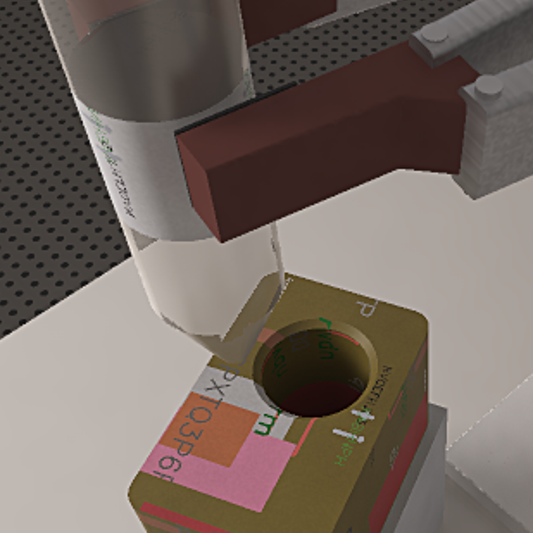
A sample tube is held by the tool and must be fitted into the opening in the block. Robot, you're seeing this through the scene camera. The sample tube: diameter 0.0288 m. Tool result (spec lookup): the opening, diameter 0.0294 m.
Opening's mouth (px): [315, 367]
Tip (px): [234, 351]
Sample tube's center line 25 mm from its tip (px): [217, 283]
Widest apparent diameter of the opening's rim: 111 px
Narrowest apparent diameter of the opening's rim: 88 px
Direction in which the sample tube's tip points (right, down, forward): [-0.04, 0.56, 0.83]
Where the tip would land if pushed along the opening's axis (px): [250, 406]
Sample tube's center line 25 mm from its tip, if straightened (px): [215, 281]
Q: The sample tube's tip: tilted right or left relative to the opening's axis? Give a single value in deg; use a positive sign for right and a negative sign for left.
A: -1
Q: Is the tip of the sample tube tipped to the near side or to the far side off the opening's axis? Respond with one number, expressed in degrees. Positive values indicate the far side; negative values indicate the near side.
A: 2
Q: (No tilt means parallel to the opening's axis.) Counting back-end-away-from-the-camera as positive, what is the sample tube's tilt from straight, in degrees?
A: -2 degrees
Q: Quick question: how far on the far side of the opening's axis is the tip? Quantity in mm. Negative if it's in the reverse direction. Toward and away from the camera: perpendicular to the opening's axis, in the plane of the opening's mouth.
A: -8
